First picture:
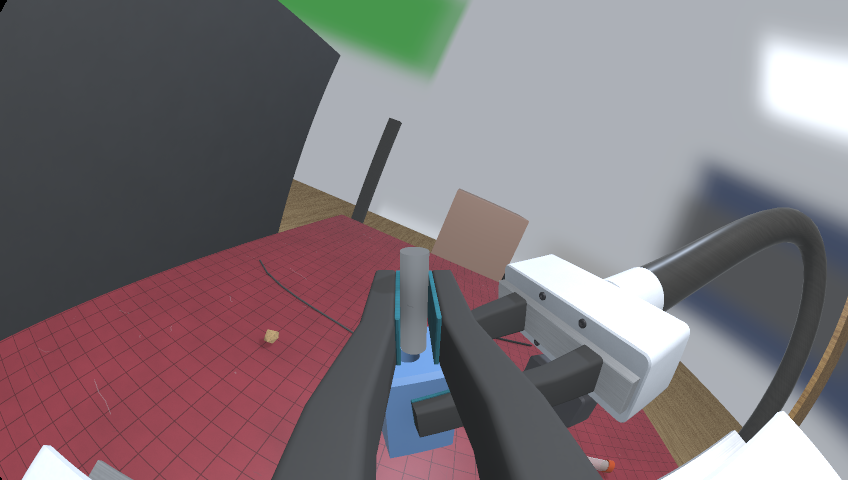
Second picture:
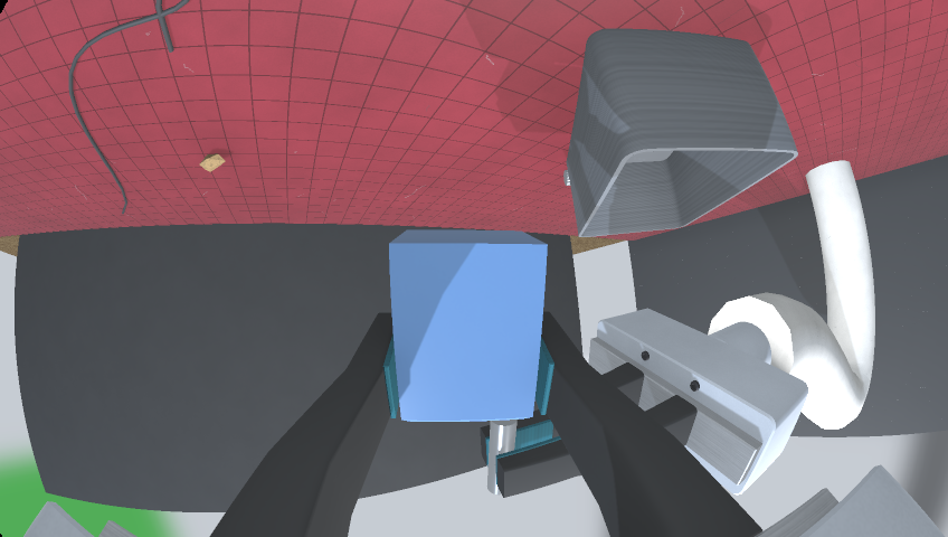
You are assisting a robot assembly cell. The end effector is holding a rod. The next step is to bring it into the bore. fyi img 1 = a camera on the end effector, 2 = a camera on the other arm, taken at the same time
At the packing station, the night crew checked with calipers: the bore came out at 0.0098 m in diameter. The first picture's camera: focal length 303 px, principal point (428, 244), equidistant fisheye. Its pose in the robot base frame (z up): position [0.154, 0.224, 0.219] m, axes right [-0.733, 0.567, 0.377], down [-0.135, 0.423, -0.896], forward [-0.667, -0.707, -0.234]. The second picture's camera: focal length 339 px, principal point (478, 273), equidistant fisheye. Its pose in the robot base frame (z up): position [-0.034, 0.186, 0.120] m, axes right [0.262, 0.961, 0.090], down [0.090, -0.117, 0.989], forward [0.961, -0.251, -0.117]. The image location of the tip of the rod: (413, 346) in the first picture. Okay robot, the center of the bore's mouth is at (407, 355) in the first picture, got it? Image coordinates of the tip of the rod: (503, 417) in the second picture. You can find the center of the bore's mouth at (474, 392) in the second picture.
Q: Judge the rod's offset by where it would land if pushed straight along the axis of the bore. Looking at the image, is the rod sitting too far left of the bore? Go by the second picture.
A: No
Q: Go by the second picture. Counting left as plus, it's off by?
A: -10.5 mm
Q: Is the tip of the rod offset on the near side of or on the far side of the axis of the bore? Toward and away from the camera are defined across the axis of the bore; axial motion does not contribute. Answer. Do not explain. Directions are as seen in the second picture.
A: Far side
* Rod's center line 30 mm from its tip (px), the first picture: (414, 272)
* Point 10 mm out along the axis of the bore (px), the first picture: (407, 335)
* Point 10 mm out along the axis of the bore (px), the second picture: (473, 415)
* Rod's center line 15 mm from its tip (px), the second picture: (501, 448)
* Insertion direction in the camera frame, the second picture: [0.02, -0.97, -0.22]
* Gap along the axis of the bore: 11.9 mm
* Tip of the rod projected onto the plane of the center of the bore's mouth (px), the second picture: (505, 390)
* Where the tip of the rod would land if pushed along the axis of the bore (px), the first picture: (413, 370)
